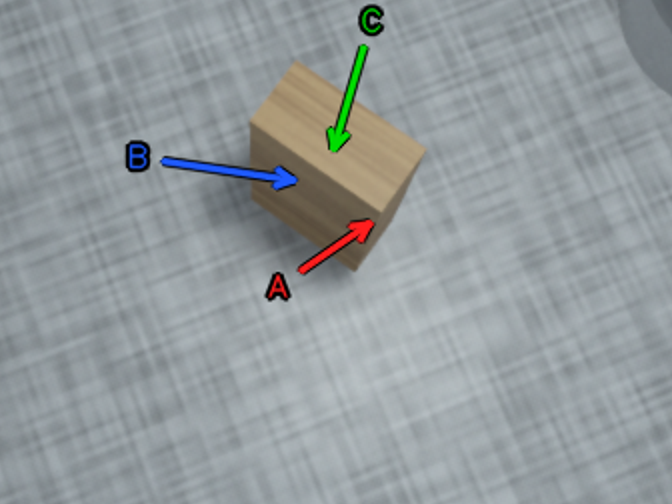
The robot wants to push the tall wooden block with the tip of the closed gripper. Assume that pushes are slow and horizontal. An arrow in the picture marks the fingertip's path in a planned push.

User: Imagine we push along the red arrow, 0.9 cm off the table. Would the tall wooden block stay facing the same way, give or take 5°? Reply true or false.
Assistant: false

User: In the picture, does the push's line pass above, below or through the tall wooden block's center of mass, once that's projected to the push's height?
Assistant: Below it

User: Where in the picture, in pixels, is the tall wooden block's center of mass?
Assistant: (328, 177)
